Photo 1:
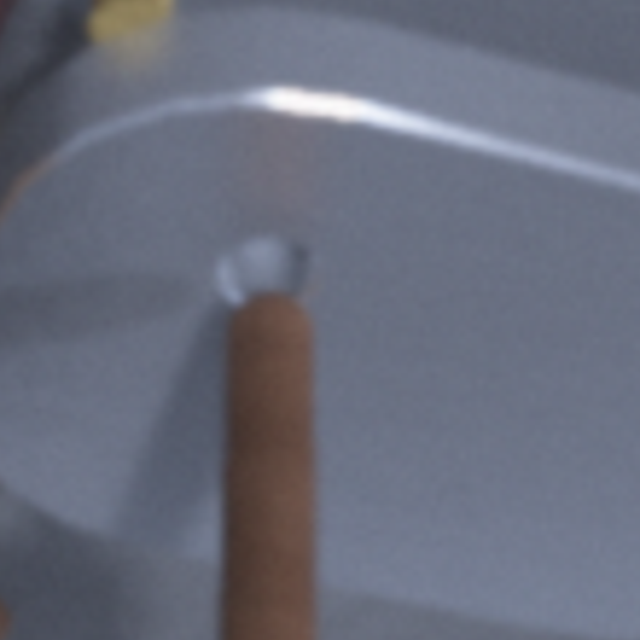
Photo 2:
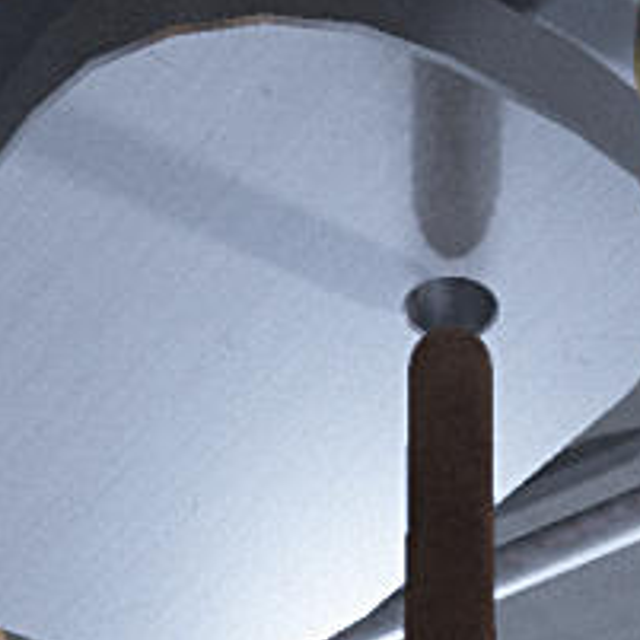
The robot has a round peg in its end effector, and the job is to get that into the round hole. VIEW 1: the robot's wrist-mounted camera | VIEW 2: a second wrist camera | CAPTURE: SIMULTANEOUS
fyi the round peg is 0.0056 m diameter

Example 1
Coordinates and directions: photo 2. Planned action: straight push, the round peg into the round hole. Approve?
Yes. It's lined up and straight, so slide it straight in.
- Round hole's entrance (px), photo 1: [269, 274]
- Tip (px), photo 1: [270, 302]
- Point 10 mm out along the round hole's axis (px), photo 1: [268, 396]
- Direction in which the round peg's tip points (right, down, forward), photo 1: [0.01, -0.78, 0.63]
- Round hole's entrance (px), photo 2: [450, 309]
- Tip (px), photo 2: [450, 336]
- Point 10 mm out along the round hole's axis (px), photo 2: [450, 425]
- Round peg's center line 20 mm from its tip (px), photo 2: [449, 582]
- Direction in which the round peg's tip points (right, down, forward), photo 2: [0.01, -0.78, 0.63]
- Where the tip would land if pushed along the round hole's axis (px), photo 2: [450, 310]
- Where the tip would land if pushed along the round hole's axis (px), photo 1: [270, 274]
